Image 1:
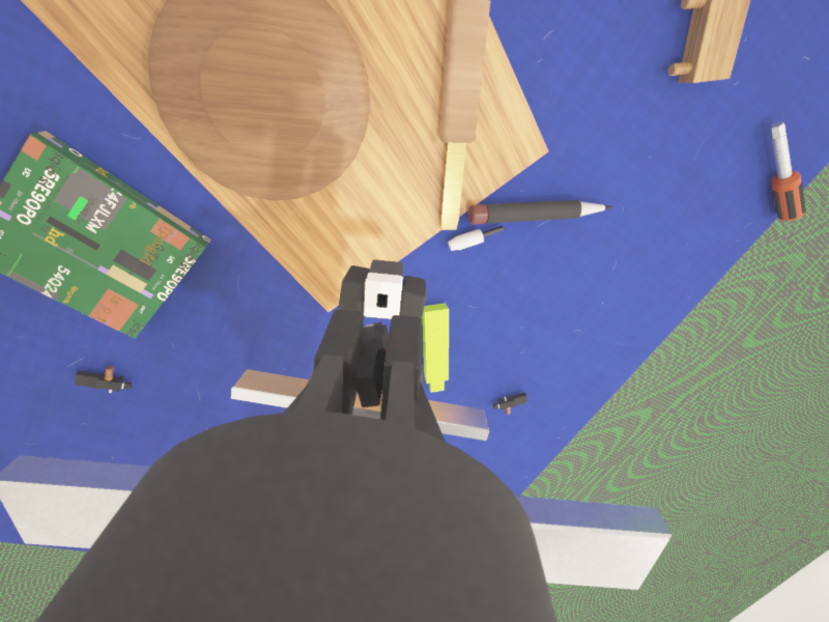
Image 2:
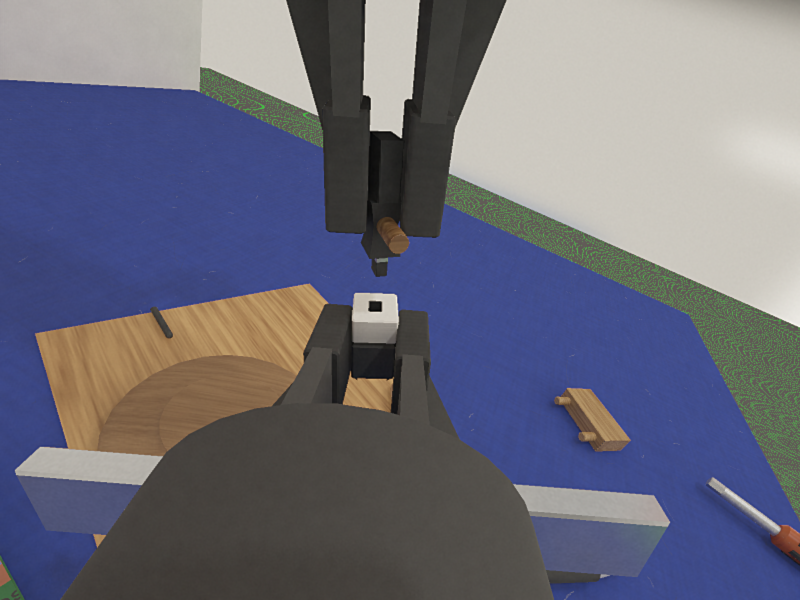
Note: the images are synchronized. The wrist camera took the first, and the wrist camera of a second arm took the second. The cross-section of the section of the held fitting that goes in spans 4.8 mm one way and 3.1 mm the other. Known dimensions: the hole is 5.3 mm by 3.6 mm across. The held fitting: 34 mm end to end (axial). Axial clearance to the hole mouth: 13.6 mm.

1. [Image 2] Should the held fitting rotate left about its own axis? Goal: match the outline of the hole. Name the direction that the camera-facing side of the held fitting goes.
Yes
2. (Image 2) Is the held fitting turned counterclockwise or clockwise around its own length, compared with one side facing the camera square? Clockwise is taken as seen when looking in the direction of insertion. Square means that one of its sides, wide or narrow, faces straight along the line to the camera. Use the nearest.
Counterclockwise
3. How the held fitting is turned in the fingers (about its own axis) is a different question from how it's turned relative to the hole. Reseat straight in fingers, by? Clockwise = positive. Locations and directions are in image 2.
+15°
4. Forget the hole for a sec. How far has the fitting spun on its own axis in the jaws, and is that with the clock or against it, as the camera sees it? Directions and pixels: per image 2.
15 degrees against the clock
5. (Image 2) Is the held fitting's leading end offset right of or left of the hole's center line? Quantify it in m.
Right, 0.0004 m
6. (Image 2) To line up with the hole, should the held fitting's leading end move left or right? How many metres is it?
Left, 0.0004 m
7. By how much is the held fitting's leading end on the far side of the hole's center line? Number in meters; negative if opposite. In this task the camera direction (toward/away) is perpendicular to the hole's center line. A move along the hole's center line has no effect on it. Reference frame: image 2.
-0.0038
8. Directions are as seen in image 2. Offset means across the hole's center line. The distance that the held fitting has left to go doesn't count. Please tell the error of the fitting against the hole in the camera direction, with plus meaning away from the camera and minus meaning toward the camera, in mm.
-3.8 mm
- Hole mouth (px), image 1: (382, 300)
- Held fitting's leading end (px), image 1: (379, 328)
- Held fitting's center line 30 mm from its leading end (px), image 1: (368, 382)
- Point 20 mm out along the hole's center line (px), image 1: (376, 328)
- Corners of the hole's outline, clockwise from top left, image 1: (377, 293), (387, 294), (386, 307), (376, 306)
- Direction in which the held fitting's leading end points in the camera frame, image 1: [0.02, -0.46, 0.89]
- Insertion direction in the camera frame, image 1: [0.02, -0.46, 0.89]
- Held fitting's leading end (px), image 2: (378, 272)
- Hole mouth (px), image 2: (375, 306)
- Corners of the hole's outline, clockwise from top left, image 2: (369, 301), (381, 301), (381, 311), (369, 311)
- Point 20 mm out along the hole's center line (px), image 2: (378, 243)
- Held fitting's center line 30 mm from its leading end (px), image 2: (385, 155)
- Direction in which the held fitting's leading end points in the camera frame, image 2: [-0.08, 0.83, 0.55]
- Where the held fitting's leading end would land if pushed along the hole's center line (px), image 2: (376, 313)
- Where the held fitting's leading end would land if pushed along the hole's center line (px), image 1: (382, 310)
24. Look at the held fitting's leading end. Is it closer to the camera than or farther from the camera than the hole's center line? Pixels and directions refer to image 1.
Farther
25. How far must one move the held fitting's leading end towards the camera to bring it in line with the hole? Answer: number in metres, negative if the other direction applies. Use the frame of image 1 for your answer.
0.0038
